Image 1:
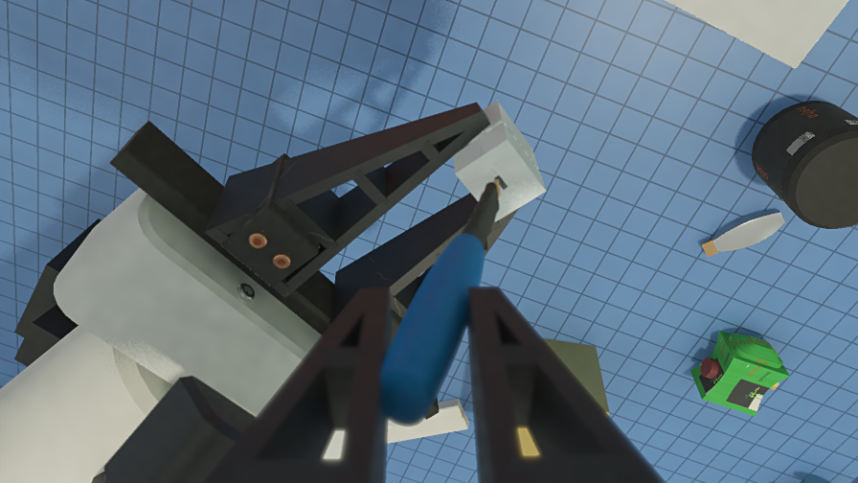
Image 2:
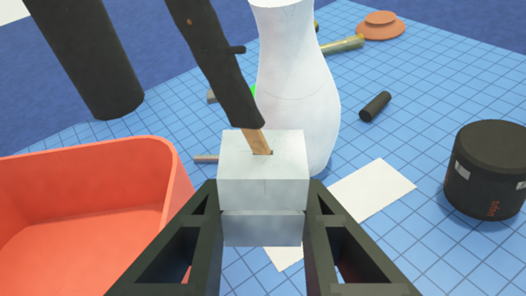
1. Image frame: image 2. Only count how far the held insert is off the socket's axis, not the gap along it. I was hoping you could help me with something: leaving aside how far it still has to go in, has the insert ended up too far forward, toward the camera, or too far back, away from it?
forward

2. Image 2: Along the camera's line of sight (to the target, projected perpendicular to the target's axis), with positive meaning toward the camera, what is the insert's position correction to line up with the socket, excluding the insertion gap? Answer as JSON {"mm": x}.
{"mm": -1.1}

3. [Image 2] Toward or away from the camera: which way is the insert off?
Toward the camera

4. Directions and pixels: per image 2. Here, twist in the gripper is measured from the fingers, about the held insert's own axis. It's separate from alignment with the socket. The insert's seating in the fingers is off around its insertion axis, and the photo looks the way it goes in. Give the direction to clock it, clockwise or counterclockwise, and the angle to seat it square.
clockwise, 9°

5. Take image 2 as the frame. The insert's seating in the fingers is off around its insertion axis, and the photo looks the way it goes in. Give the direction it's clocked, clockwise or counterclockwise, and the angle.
counterclockwise, 9°

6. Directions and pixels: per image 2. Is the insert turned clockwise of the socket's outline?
Yes.

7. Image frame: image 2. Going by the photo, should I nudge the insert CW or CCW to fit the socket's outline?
Nudge it 26° CCW.

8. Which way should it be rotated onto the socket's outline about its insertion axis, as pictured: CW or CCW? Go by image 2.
CCW

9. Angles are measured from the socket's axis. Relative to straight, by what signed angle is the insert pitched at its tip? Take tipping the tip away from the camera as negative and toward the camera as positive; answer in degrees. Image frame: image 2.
-4°

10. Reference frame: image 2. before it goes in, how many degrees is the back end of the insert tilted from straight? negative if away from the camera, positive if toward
+4°

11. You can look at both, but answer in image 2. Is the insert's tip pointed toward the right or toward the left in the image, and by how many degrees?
Toward the right, 19°

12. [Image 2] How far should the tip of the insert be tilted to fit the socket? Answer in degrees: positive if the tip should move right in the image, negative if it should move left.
-19°
